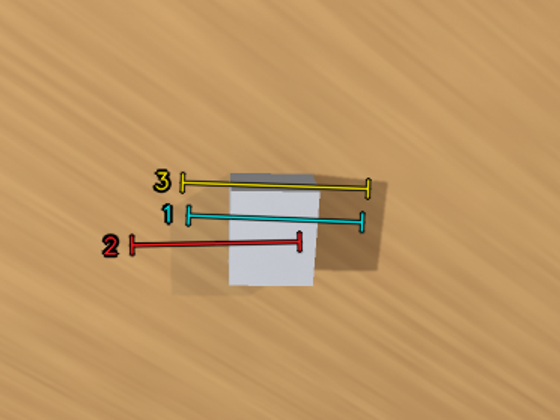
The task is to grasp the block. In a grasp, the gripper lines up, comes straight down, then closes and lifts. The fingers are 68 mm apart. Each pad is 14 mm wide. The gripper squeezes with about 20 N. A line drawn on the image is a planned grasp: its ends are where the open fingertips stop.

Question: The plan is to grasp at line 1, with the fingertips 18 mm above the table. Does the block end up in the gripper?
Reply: Yes.
